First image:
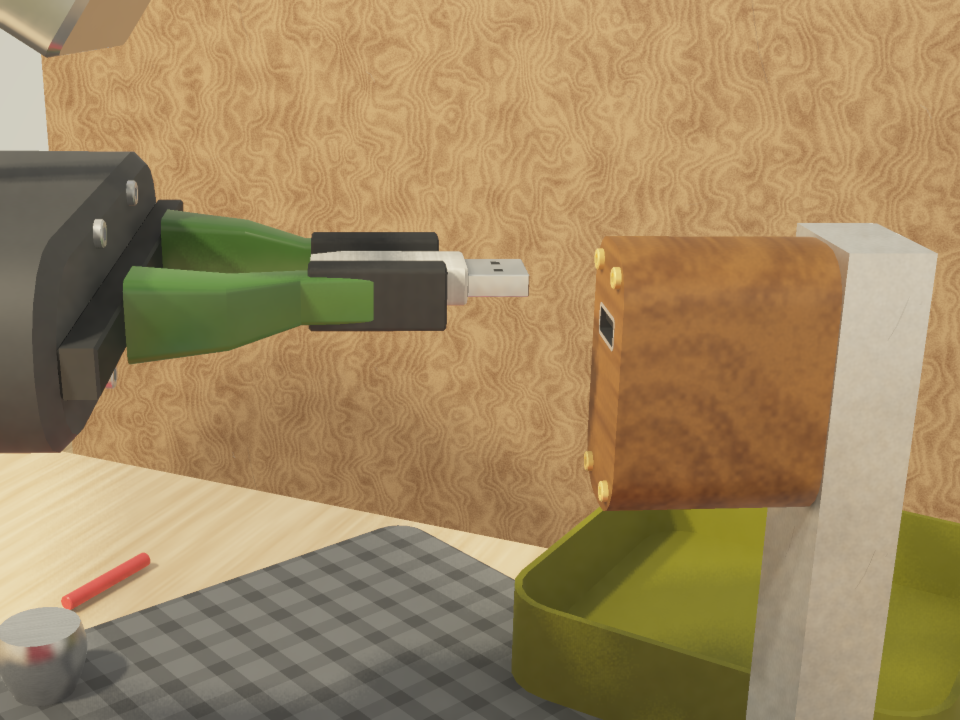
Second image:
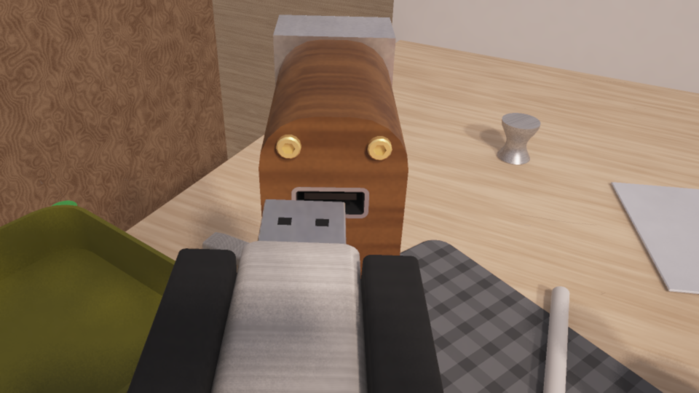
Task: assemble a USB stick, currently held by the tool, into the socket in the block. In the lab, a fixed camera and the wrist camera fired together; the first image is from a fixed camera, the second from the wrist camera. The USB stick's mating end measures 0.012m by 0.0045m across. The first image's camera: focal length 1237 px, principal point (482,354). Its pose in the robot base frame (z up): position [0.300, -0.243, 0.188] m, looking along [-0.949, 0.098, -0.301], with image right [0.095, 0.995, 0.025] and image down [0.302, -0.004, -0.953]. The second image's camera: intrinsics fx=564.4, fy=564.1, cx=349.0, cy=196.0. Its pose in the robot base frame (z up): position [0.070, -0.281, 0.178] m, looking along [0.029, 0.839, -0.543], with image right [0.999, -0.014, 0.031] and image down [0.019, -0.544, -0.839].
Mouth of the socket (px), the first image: (606,326)
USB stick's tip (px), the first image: (525,277)
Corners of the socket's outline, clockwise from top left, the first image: (601,305), (613,322), (612,348), (599,329)
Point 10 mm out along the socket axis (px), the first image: (556,326)
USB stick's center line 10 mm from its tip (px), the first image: (474,277)
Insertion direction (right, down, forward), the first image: [0.99, -0.01, 0.11]
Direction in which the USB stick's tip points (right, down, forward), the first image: [0.99, -0.01, 0.11]
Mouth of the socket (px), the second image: (330,202)
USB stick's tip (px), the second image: (304,212)
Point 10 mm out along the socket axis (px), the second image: (329,235)
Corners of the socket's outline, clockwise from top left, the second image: (295,190), (365,191), (363,214), (296,213)
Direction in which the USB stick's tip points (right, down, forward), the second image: [-0.02, -0.54, 0.84]
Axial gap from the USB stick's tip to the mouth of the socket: 15.9 mm
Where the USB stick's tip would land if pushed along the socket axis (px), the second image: (308,160)
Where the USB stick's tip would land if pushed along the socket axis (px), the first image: (605,277)

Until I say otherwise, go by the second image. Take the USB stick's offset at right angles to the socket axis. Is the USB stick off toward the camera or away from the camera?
toward the camera

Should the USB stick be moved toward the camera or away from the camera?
away from the camera

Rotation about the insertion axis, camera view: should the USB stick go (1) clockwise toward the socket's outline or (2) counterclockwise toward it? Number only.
2

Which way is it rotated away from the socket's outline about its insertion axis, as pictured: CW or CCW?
CW

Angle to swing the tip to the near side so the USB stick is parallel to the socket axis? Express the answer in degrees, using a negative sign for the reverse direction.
0
